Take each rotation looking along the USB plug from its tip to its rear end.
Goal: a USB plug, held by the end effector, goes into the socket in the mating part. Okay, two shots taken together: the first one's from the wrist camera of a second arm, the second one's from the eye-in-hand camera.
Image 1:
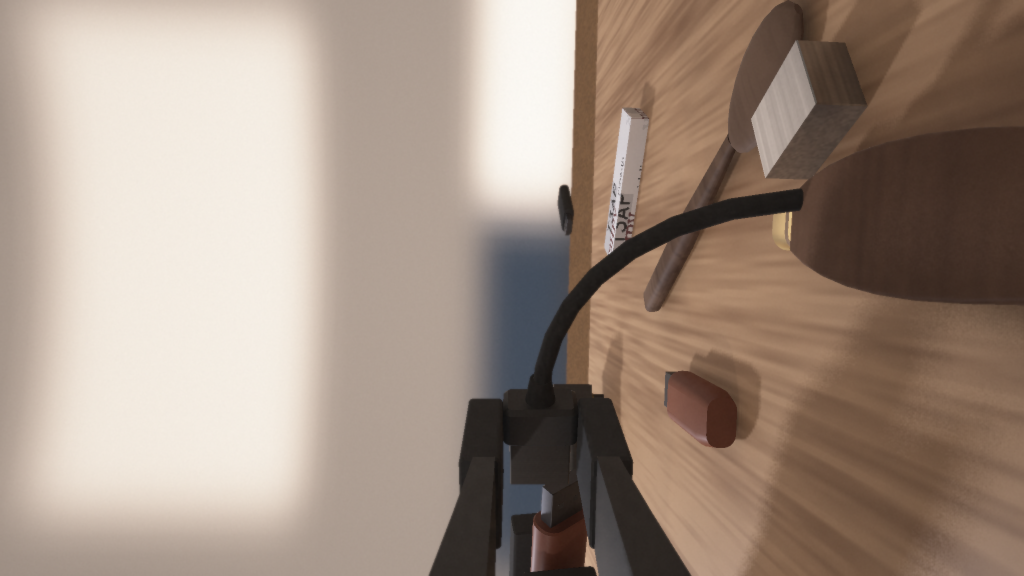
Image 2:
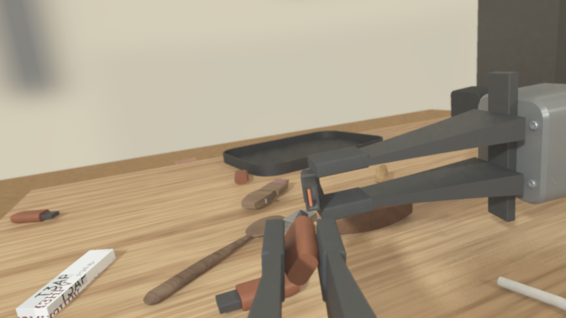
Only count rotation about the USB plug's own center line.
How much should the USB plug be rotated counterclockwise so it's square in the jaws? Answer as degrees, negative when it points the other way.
-30
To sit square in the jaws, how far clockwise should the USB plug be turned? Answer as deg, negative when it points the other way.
30
